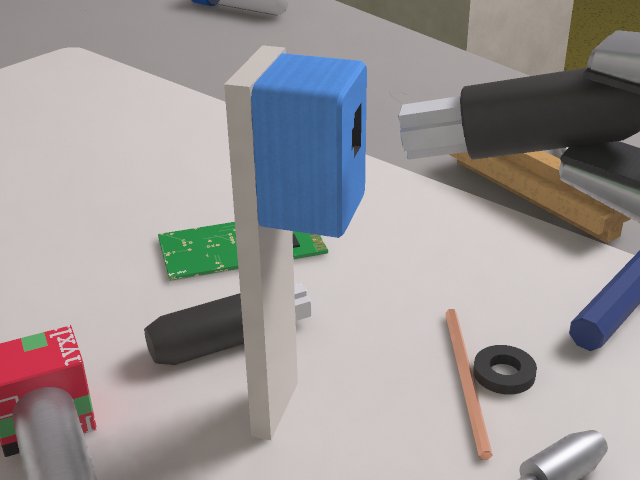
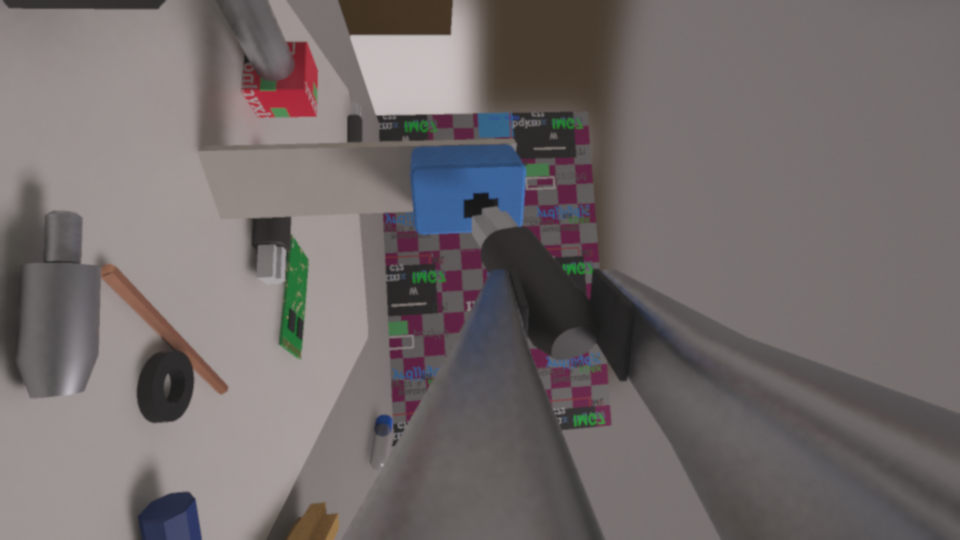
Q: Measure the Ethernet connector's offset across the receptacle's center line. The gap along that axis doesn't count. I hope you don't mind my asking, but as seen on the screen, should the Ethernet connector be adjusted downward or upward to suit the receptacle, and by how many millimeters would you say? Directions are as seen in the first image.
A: Downward, 1 mm
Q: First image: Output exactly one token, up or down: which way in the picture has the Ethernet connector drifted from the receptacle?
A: up
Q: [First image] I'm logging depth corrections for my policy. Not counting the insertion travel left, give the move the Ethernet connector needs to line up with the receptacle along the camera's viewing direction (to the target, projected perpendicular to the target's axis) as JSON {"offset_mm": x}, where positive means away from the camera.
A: {"offset_mm": 1}
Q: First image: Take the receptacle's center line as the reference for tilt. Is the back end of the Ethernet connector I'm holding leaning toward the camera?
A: Yes.
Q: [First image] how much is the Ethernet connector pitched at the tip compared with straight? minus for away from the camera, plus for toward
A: -1.6°
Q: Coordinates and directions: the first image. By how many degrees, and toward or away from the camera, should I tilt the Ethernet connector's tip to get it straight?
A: 1.6 degrees, toward the camera.
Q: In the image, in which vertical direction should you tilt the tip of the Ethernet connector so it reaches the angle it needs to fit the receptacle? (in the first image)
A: Up
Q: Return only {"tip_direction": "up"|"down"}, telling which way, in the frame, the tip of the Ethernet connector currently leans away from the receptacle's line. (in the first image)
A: {"tip_direction": "down"}
